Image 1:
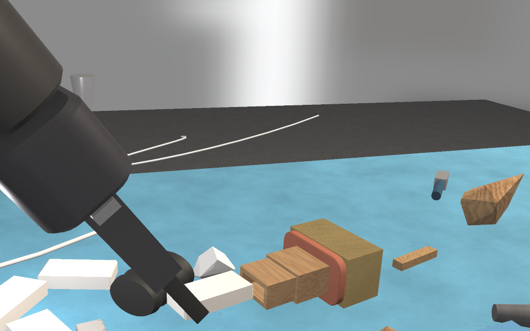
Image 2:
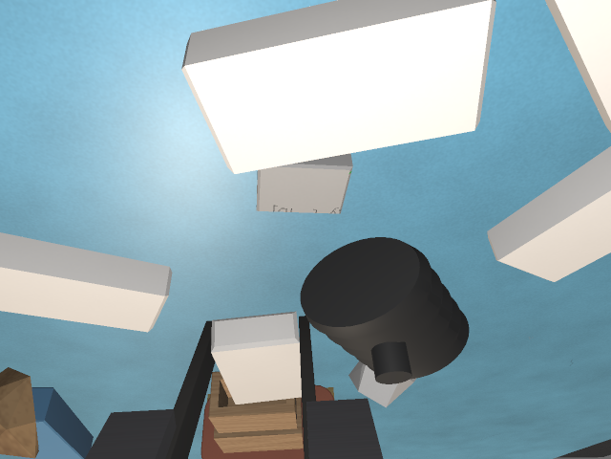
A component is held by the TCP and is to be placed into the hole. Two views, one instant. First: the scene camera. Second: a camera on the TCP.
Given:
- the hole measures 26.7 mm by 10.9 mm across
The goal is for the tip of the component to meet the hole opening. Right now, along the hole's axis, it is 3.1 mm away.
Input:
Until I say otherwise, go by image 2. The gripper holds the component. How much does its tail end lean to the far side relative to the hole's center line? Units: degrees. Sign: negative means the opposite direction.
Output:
0
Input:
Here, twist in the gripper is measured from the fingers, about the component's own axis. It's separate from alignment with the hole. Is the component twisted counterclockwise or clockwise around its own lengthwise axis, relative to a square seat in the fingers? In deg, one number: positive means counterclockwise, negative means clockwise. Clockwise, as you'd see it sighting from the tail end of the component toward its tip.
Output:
3
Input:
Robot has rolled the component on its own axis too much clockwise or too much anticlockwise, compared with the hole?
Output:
anticlockwise
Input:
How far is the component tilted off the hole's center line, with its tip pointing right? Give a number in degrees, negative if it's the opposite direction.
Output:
0
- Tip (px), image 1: [243, 283]
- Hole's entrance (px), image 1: [252, 287]
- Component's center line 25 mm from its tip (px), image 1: [212, 293]
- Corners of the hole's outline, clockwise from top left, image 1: [242, 271], [264, 288], [263, 303], [242, 285]
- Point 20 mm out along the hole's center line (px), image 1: [227, 294]
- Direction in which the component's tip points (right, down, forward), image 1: [0.81, -0.14, 0.57]
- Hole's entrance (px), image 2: [252, 391]
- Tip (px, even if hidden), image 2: [269, 388]
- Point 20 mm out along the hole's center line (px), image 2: [246, 373]
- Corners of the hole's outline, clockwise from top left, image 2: [219, 379], [285, 375], [286, 403], [217, 407]
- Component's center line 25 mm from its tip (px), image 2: [263, 363]
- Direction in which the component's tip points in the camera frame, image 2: [0.02, 0.62, 0.79]
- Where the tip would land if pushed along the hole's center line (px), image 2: [270, 390]
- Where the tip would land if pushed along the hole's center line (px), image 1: [247, 282]
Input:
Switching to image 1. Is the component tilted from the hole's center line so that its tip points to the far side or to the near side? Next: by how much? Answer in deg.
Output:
0 degrees
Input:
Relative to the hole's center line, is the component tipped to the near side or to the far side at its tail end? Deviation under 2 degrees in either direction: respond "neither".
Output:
neither
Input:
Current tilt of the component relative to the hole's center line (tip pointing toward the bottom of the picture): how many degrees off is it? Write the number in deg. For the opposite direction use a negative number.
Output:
0
